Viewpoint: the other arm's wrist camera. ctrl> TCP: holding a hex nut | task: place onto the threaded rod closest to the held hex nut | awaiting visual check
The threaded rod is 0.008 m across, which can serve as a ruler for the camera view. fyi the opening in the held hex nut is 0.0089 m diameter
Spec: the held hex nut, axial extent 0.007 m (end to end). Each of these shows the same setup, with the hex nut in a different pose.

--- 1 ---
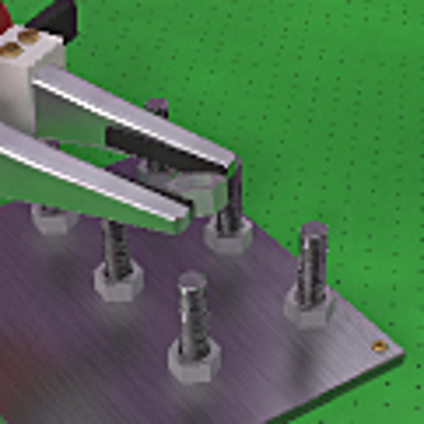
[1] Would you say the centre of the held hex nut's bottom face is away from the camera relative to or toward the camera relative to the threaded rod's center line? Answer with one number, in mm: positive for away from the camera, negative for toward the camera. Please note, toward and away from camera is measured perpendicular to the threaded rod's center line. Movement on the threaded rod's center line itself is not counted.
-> -2.6
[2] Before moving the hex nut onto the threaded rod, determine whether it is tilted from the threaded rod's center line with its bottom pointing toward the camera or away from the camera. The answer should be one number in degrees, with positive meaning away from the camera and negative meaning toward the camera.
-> -13.3
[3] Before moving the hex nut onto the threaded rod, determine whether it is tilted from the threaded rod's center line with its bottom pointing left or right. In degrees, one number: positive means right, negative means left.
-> 4.8
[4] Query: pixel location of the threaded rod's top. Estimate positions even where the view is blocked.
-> (191, 280)
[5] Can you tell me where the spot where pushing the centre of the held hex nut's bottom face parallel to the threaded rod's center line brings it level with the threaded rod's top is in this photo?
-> (200, 286)
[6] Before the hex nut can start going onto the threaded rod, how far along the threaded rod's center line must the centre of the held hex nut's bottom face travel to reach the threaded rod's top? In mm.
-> 25.1 mm

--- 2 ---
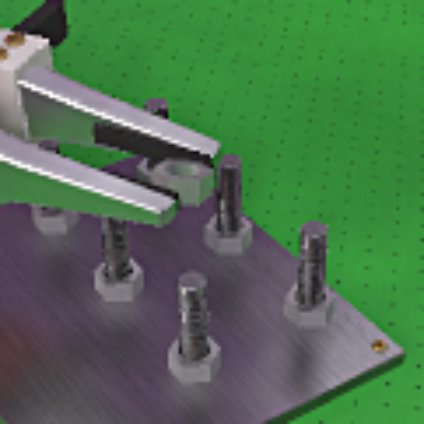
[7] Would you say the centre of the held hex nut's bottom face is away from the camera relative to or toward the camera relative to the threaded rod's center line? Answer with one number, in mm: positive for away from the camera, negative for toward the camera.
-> 1.3
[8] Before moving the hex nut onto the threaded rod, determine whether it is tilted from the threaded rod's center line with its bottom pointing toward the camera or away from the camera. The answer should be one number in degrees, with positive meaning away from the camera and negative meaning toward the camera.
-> -10.6
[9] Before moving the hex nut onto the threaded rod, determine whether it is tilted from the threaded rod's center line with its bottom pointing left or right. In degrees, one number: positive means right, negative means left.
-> -5.7
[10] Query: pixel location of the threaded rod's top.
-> (191, 280)
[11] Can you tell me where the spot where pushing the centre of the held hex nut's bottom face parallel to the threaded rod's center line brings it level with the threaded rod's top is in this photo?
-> (184, 277)
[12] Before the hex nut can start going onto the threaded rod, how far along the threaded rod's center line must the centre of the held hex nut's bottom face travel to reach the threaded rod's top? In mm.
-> 26.2 mm
